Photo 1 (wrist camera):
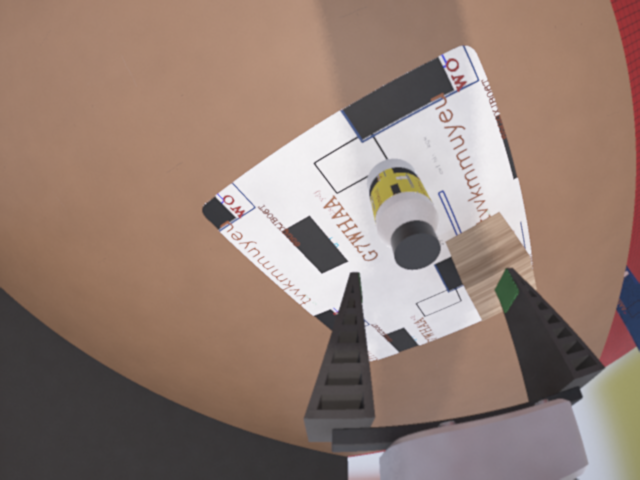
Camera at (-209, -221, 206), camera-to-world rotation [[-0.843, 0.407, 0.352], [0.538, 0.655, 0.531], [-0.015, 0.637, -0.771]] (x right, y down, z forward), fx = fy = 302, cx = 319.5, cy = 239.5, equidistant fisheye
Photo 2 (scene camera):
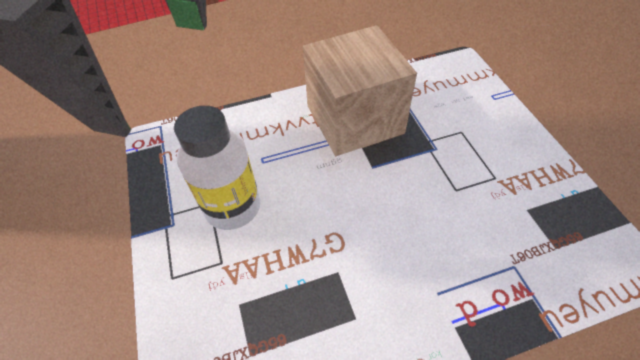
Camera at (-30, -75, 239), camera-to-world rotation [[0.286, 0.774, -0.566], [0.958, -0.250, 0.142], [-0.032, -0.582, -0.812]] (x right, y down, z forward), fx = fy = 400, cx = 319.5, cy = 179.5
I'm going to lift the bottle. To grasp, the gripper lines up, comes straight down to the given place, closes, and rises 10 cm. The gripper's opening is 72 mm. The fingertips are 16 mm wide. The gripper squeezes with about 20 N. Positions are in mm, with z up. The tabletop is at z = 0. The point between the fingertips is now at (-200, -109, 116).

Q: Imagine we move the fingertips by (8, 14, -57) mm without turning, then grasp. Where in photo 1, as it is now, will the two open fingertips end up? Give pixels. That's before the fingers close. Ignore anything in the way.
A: (350, 233) and (457, 233)

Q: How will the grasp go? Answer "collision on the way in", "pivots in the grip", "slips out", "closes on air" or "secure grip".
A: secure grip

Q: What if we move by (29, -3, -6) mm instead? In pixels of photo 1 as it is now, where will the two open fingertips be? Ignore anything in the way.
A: (302, 292) and (443, 289)

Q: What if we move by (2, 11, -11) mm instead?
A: (363, 280) and (490, 276)

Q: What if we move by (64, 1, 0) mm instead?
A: (252, 325) and (387, 326)
